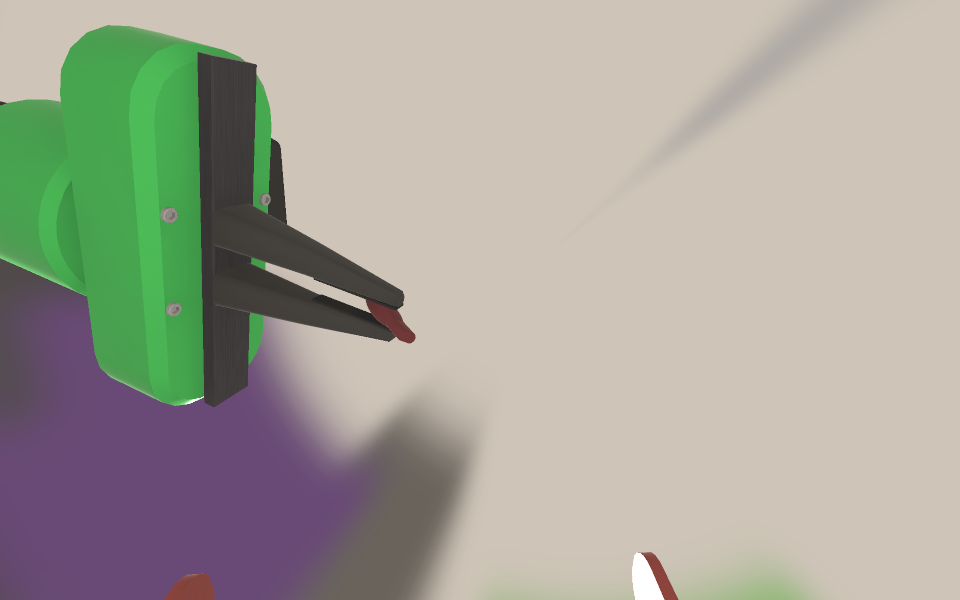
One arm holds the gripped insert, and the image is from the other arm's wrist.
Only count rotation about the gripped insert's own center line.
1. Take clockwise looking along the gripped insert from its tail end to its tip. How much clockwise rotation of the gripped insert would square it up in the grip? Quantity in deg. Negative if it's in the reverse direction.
25
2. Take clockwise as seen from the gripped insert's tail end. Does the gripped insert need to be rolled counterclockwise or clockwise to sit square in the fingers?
clockwise
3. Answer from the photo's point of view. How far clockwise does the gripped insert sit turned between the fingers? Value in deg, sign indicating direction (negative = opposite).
25
